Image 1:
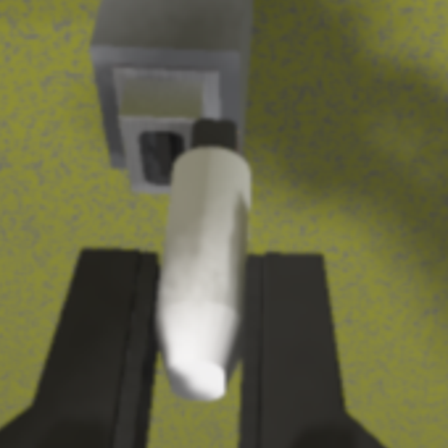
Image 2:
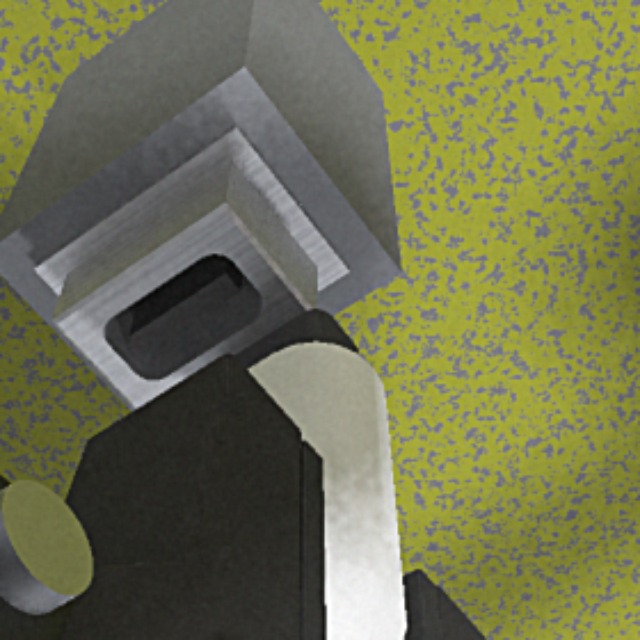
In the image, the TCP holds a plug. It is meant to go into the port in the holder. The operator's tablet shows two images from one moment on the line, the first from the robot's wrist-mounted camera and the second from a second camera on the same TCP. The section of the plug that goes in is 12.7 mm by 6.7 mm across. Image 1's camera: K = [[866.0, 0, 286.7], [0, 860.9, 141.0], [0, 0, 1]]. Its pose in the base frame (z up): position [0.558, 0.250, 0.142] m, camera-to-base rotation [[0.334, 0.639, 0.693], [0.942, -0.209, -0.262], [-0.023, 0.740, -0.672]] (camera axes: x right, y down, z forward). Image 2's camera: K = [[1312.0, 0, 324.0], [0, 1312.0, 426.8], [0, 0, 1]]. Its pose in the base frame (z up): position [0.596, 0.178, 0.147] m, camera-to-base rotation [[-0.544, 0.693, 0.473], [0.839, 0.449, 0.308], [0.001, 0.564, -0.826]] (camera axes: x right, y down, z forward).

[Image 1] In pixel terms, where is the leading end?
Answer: [215, 146]
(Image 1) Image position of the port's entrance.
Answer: [163, 159]
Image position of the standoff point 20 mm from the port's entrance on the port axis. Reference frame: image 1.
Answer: [146, 267]
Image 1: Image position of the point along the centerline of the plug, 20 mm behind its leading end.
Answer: [206, 255]
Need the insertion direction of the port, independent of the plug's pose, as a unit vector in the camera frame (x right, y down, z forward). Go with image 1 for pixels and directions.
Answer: [0.02, -0.74, 0.67]
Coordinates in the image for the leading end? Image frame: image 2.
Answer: [281, 367]
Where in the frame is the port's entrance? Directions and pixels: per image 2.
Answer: [183, 319]
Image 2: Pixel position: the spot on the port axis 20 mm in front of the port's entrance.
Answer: [157, 464]
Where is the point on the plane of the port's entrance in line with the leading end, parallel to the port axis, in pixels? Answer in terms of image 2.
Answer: [281, 366]
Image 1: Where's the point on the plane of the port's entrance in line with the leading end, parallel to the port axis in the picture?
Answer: [215, 145]
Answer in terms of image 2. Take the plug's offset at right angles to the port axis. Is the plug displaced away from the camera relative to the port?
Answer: Yes
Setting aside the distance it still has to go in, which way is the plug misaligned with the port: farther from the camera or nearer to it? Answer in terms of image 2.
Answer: Farther
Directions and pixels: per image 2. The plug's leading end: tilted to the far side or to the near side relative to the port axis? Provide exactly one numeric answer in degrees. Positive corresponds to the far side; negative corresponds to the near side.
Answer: -1
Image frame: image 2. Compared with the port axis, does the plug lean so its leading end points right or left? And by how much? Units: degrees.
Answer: left, 1°
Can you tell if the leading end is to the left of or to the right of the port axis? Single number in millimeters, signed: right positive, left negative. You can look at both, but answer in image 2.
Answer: 8.4
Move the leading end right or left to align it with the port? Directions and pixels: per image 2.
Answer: left
